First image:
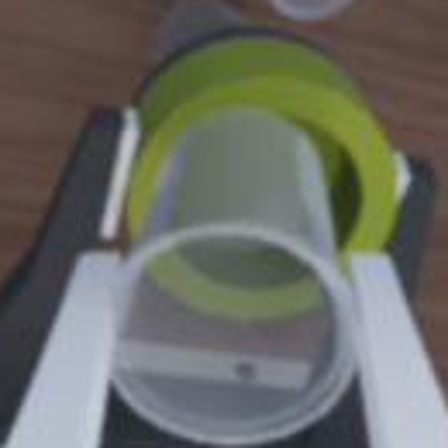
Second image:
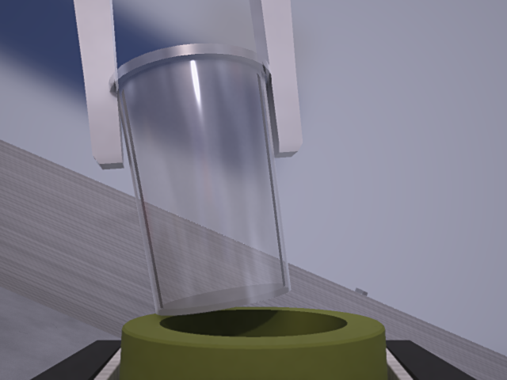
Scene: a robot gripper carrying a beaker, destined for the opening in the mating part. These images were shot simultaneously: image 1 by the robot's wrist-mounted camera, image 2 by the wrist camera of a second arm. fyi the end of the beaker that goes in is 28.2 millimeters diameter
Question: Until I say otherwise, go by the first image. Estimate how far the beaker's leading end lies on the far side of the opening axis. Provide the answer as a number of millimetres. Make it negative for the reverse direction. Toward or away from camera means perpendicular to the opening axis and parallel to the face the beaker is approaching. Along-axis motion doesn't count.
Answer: -8

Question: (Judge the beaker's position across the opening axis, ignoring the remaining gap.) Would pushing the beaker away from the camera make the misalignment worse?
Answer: No

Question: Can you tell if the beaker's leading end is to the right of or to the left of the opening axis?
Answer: left

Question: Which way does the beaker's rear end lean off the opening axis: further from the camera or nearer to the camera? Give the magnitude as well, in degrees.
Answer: nearer, 3 degrees

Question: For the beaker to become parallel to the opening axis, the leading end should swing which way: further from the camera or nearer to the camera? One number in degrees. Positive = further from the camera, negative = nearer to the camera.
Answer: -3

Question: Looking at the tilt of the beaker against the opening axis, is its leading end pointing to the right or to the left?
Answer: right

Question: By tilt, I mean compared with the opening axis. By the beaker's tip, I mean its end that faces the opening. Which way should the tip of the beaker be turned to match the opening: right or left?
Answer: Left
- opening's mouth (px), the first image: (264, 205)
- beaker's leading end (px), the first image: (241, 181)
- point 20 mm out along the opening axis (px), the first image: (282, 262)
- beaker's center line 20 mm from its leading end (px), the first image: (236, 238)
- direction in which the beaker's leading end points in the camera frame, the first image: [0.04, -0.44, 0.90]
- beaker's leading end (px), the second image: (224, 299)
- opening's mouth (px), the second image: (253, 320)
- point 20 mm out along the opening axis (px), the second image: (253, 217)
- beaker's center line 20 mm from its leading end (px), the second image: (210, 205)
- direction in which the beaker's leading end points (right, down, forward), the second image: [0.16, 0.98, -0.13]
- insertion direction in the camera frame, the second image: [0.00, 0.99, -0.17]
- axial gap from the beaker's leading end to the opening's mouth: 3 mm
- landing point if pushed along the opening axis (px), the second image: (224, 316)
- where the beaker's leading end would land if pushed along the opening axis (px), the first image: (239, 173)
